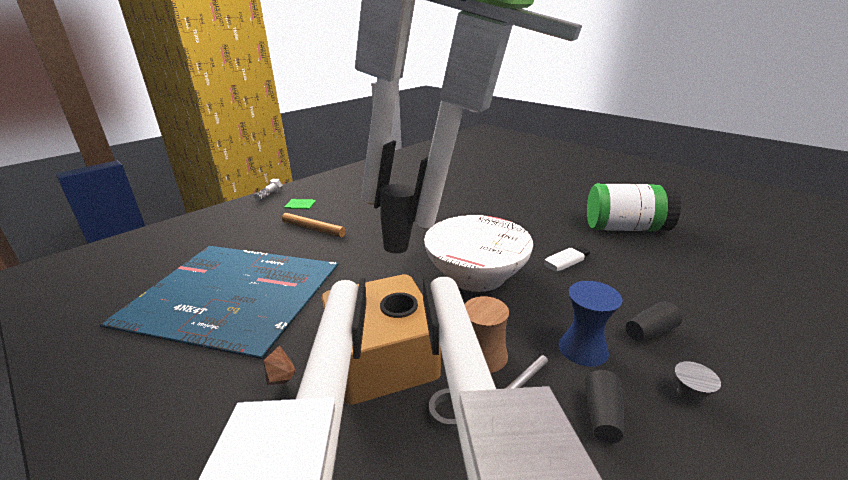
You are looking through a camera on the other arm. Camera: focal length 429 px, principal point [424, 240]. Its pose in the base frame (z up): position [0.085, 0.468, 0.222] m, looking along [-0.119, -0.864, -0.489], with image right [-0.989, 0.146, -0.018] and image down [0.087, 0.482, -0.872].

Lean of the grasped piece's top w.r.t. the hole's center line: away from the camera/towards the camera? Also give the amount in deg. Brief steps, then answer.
Bottom at [395, 247]
30 mm back along its center line: [398, 203]
If it were straight, that would be at [393, 203]
The difference has a component of 0.5 px away from the camera
At about 0.7 px/mm, that's 0.5 / 0.7 = 0.7 mm
Its top leans asin(0.7 / 30) = 1° that way, so its bottom points towards the camera
Answer: away, 1°
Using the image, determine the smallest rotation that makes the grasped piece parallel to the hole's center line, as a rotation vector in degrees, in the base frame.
[-1, 5, 0]
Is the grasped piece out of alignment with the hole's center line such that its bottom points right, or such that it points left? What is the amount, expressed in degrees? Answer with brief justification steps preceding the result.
Bottom at [395, 247]
30 mm back along its center line: [398, 203]
If it were straight, that would be at [393, 203]
The difference has a component of 4.8 px right
At about 1.7 px/mm, that's 4.8 / 1.7 = 2.8 mm
Its top leans asin(2.8 / 30) = 5° that way, so its bottom points left
Answer: left, 5°
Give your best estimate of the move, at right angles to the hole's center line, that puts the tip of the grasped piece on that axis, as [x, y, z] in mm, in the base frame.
[0.1, 0.1, 0.0]
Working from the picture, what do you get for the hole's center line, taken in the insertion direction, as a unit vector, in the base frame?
[0.00, 0.00, -1.00]
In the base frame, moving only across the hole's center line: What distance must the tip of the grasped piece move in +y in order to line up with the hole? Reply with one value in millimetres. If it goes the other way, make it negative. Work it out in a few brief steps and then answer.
Move right ≈ -0.1 mm, along [-1.00, 0.06, 0.00]
Move away from the camera ≈ -0.1 mm, along [-0.06, -1.00, 0.00]
y: -0.1 × 0.06 + -0.1 × -1.0 = 0.1 mm
Answer: 0.1
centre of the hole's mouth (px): [398, 303]
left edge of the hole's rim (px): [383, 304]
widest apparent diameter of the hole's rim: 30 px
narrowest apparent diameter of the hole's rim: 18 px
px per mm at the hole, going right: 1.5
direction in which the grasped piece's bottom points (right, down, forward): [-0.07, 0.88, 0.46]
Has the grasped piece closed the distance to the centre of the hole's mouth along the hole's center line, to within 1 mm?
no
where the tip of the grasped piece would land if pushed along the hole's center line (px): [398, 303]
